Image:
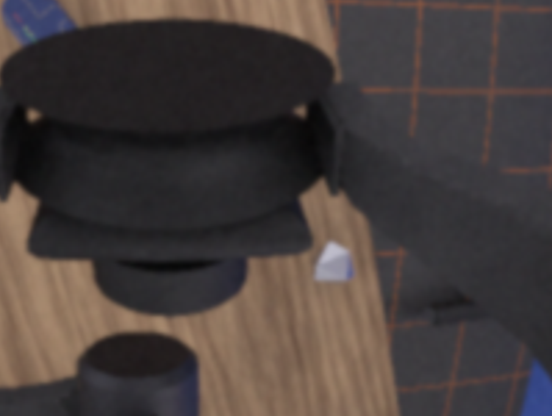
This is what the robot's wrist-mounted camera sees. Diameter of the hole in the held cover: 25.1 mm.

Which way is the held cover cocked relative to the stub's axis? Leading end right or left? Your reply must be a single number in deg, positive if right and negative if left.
0

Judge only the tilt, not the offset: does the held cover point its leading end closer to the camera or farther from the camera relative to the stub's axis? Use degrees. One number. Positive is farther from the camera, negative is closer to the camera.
13

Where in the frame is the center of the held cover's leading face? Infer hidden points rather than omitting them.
(170, 270)

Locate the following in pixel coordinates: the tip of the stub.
(137, 353)

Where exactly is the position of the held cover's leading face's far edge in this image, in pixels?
(167, 229)

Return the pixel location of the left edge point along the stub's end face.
(85, 354)

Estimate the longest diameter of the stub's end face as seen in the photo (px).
103 px

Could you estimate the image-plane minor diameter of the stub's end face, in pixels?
48 px

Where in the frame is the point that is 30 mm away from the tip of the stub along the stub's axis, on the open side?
(130, 214)

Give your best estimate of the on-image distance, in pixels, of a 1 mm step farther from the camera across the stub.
2.3

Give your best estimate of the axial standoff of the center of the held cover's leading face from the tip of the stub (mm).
18 mm

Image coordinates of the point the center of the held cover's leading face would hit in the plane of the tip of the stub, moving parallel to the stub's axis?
(173, 351)

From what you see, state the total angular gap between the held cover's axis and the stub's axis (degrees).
13°
